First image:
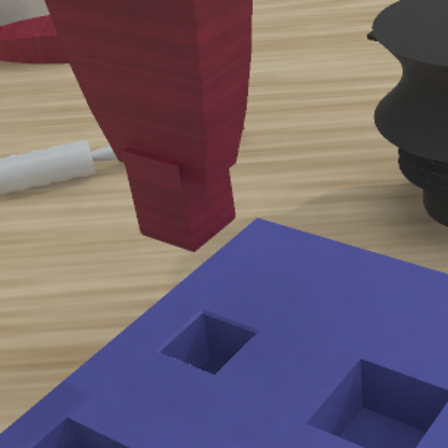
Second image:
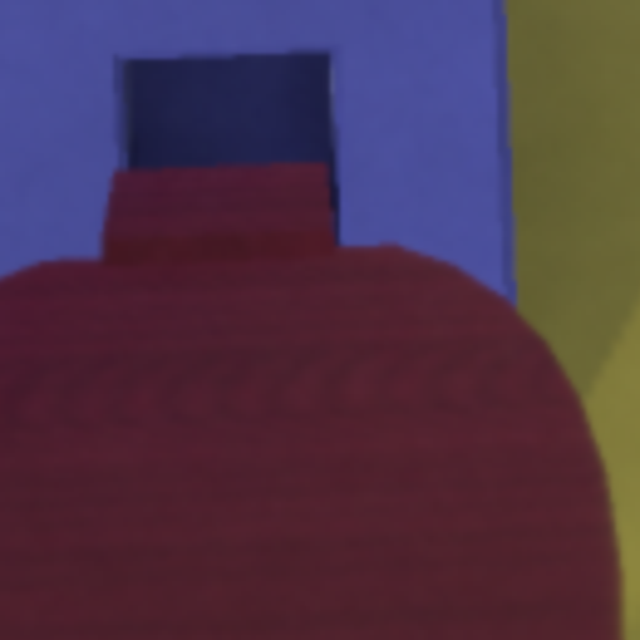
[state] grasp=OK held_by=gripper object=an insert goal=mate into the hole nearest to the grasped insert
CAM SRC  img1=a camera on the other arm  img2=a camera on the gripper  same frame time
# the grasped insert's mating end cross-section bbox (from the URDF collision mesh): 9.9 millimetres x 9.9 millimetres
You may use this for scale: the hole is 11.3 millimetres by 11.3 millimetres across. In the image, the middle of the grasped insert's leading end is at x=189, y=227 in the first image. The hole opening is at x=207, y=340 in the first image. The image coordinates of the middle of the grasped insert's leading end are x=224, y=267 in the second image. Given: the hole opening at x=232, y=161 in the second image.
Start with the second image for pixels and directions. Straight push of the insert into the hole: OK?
Yes. It's lined up and straight, so slide it straight in.
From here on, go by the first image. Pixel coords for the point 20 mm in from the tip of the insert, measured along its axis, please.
x=164, y=97
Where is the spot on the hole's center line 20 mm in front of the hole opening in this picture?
x=188, y=236
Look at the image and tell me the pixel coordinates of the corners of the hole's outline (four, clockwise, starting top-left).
x=158, y=350, x=202, y=311, x=256, y=331, x=214, y=372
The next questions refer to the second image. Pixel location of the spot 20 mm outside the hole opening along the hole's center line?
x=230, y=254
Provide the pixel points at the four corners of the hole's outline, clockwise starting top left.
x=121, y=62, x=333, y=52, x=341, y=259, x=131, y=269
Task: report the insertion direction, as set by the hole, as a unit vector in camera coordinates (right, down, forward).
[-0.02, -0.09, 1.00]
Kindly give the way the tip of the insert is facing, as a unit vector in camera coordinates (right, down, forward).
[-0.02, -0.09, 1.00]
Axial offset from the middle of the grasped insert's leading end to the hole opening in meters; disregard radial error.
0.0215 m
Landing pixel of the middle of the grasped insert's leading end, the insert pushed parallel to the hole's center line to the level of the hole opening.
x=226, y=165
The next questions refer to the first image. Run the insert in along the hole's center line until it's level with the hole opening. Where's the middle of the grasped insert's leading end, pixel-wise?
x=210, y=340
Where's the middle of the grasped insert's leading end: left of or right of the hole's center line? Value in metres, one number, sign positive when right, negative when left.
0.0004
